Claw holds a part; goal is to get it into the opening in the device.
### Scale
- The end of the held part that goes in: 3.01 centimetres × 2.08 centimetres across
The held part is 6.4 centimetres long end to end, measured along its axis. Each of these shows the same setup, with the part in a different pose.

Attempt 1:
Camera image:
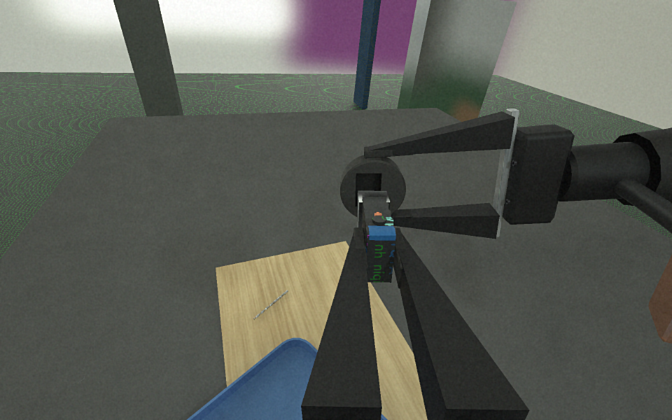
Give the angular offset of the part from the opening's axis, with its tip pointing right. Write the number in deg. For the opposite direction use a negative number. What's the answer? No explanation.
0

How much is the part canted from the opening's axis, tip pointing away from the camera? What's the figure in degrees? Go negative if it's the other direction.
0

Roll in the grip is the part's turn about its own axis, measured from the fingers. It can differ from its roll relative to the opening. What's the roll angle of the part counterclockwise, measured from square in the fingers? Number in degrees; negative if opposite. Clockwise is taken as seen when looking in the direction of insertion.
0

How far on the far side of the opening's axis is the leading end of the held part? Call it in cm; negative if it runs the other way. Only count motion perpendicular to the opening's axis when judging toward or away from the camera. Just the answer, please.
0.00

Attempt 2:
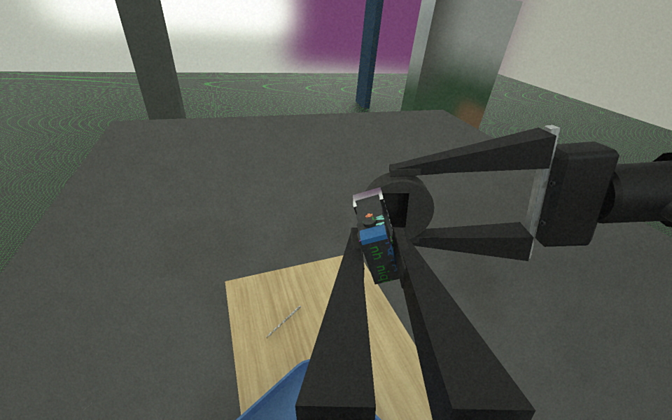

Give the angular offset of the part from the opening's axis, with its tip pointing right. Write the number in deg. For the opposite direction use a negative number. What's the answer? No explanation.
0

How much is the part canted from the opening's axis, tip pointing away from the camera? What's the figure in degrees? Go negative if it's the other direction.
-1

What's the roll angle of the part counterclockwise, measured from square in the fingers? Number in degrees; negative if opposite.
18

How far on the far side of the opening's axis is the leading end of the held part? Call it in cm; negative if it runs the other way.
-1.37

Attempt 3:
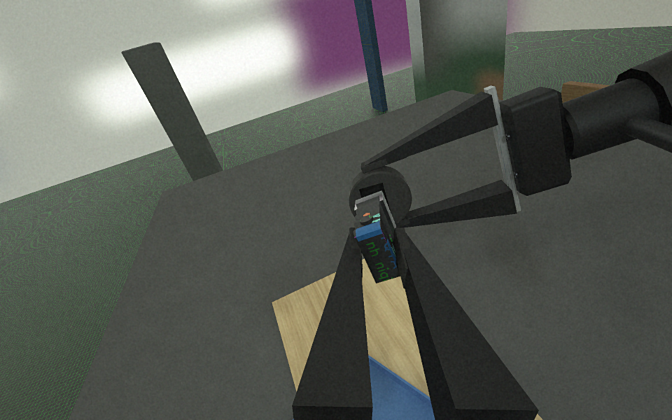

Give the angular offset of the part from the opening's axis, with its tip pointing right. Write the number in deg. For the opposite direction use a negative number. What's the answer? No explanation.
2

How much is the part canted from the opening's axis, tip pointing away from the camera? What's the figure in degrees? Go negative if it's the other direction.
3

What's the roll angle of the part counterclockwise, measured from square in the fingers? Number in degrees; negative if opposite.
23

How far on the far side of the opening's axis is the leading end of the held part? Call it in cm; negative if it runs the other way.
-1.08
